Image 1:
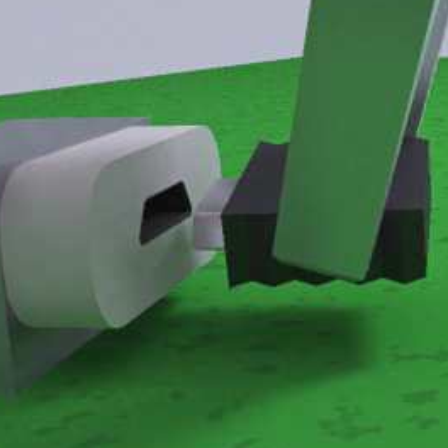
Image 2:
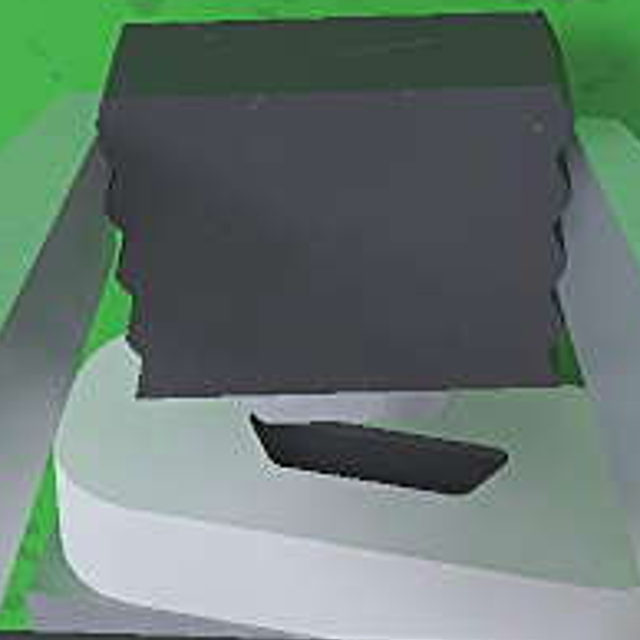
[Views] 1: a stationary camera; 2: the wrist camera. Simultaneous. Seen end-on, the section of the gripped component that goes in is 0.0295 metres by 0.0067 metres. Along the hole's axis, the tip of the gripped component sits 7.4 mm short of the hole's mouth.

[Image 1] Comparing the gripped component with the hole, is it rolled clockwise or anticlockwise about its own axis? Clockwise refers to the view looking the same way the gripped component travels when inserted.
Anticlockwise
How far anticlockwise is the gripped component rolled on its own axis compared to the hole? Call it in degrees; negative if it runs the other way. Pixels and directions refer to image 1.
10
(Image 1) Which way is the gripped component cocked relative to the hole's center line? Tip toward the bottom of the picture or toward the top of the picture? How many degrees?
1° down
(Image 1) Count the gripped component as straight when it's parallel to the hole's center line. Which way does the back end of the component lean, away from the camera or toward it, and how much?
Away from the camera, 5 degrees.
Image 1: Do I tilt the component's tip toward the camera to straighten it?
No.
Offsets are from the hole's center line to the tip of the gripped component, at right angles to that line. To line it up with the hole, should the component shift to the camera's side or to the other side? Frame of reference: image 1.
the camera's side
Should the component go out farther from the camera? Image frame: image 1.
No
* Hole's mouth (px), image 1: (166,209)
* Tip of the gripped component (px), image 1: (205,209)
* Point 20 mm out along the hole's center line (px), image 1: (259,209)
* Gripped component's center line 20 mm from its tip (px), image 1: (299,207)
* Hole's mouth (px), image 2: (374,454)
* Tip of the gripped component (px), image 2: (352,401)
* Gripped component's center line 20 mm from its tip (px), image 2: (344,266)
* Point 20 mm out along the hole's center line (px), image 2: (385,328)
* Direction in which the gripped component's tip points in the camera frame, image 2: [0.03, 0.81, 0.59]
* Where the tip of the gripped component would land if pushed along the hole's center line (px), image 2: (349,446)
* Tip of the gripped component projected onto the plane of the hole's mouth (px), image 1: (171,209)
